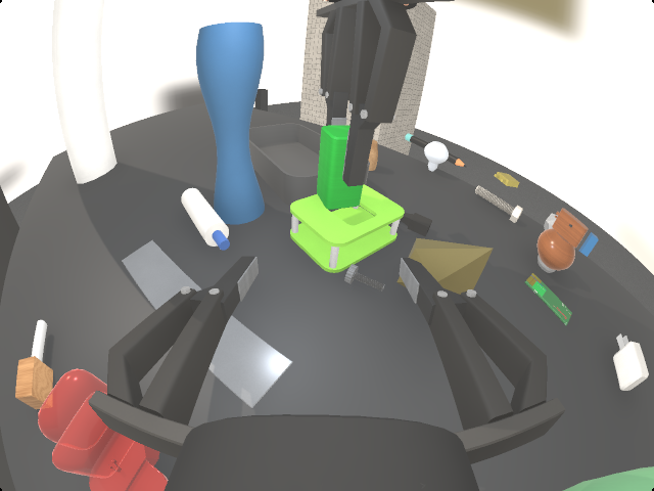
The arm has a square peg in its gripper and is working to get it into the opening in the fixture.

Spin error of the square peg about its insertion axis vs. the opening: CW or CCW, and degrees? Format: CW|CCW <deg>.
CW 20
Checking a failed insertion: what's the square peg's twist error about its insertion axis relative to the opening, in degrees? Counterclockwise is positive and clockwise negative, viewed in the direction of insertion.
-20°
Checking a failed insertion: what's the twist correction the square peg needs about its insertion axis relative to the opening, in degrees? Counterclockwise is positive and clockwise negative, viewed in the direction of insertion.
20°
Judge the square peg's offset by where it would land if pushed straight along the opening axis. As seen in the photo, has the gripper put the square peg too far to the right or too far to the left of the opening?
It has put it too far to the left.
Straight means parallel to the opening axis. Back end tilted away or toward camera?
toward
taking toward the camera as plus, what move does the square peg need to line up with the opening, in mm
+11.9 mm
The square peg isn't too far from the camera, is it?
Yes, it is.
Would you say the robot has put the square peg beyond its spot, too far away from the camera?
Yes
